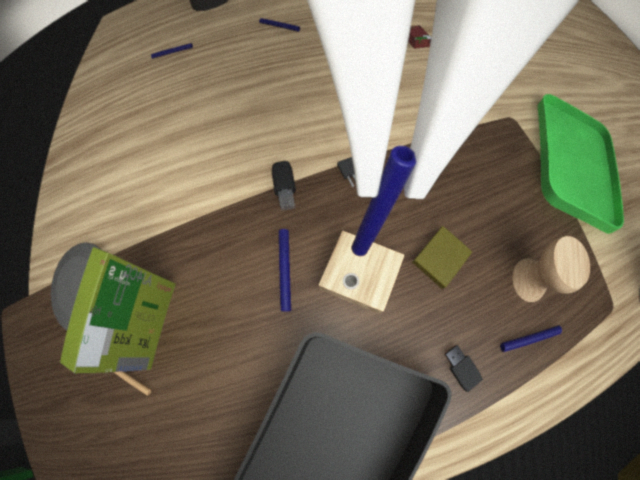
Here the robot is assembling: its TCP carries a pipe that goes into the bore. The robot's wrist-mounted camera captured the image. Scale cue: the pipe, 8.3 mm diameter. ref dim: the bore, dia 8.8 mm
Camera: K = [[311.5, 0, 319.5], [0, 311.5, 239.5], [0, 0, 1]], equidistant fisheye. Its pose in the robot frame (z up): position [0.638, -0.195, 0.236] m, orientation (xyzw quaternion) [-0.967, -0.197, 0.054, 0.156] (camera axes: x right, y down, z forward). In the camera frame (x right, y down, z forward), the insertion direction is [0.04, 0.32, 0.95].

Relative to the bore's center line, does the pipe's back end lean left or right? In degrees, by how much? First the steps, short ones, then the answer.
Lower end at x=359, y=248
50 mm back along its center line: x=391, y=183
If it were straight, that would be at x=371, y=201
The difference has a component of 21.9 px right
At about 3.06 px/mm, that's 21.9 / 3.06 = 7.2 mm
Its back end leans asin(7.2 / 50) = 8° that way, so its lower end points left
Answer: right, 8 degrees

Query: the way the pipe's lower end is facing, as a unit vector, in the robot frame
[-0.08, -0.18, -0.98]

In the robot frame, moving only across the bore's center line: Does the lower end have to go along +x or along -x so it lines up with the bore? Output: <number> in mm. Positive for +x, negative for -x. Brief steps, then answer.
Move right ≈ 0.0 mm, along [0.92, 0.40, 0.00]
Move toward the bottom of the picture ≈ -0.1 mm, along [0.40, -0.92, 0.00]
x: 0.0 × 0.92 + -0.1 × 0.4 = 0.0 mm
Answer: 0.0

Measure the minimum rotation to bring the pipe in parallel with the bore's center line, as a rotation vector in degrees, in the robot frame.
[11, -4, 0]

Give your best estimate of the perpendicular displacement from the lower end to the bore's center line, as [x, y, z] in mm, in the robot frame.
[0.0, 0.0, 0.0]

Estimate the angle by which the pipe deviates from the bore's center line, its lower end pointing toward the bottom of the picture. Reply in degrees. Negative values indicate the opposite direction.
+8

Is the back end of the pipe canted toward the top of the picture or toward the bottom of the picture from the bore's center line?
up
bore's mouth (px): x=351, y=280
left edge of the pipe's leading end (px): x=351, y=248
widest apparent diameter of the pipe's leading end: 18 px
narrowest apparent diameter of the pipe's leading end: 16 px
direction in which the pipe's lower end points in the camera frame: [-0.10, 0.45, 0.89]
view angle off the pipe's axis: 28 degrees
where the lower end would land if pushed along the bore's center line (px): x=351, y=281
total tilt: 12 degrees
